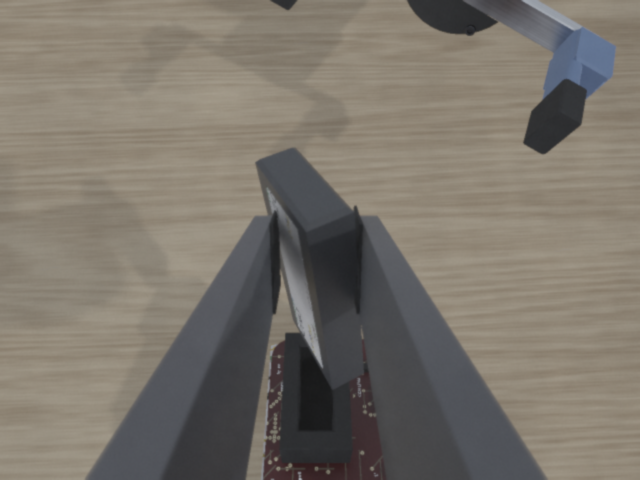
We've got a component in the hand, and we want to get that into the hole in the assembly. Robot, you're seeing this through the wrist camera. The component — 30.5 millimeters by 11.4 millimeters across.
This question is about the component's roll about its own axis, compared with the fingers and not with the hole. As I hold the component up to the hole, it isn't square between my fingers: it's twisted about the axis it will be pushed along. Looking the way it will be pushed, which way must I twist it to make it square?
Clockwise
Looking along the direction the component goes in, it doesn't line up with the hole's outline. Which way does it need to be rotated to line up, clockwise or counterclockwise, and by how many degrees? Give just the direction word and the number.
clockwise 27
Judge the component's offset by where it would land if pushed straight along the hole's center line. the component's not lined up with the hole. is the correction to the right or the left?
to the left
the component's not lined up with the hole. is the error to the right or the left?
to the right
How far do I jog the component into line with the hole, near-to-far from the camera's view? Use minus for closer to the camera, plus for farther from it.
-6 mm
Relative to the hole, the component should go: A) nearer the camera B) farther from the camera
A
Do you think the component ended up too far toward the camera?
No
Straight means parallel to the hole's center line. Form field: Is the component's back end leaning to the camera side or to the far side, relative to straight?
The back end leans 5° to the far side.
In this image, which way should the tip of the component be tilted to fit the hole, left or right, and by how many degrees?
Left, 6 degrees
